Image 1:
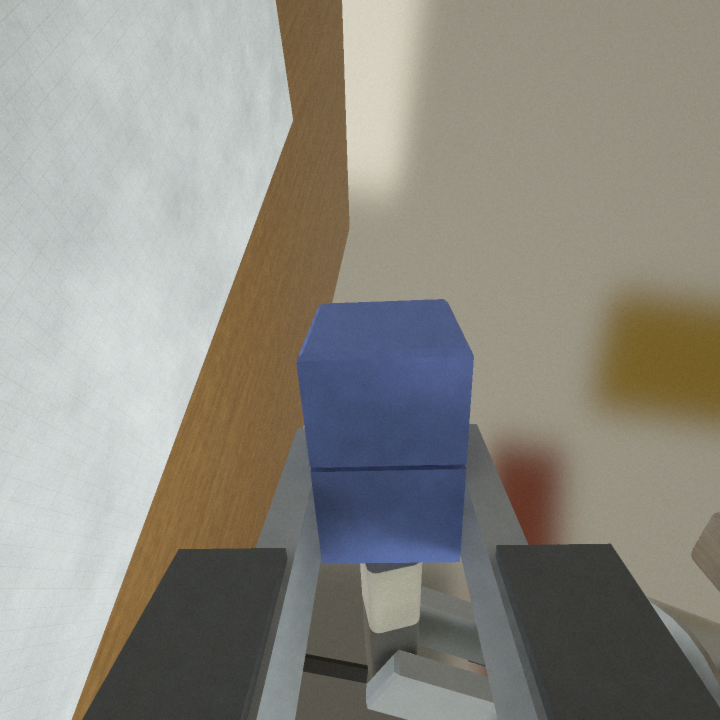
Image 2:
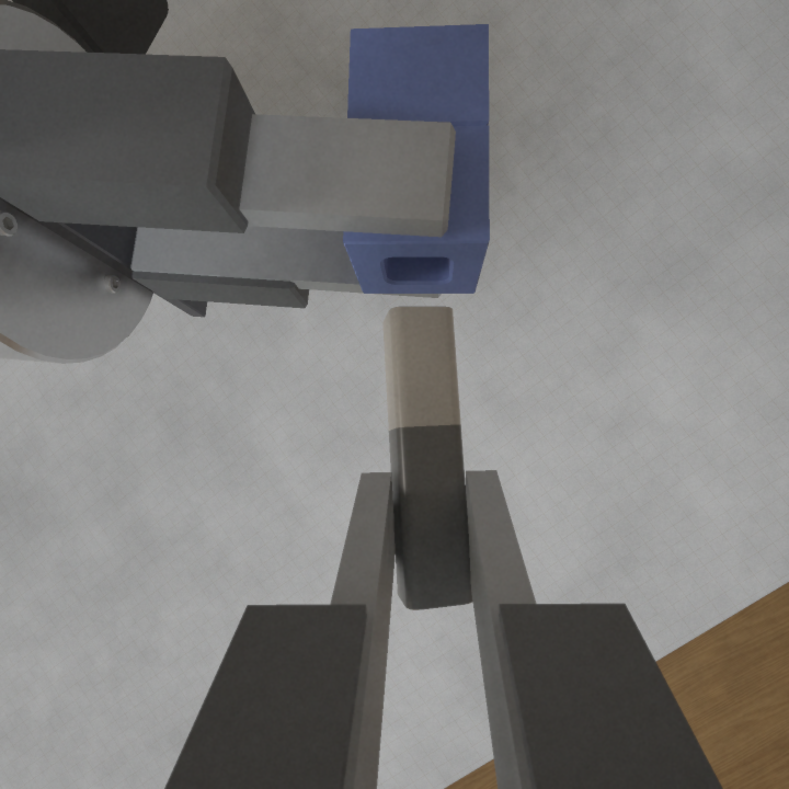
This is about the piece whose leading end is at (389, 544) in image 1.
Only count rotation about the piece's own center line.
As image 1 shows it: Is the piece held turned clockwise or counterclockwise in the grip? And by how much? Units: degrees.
13.8 deg counterclockwise
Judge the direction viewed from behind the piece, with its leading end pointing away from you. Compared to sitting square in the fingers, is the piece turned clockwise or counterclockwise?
clockwise
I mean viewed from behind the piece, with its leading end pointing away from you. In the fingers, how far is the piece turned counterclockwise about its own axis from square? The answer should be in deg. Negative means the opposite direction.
-13.8
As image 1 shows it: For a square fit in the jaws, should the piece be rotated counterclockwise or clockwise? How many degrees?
13.8 deg clockwise
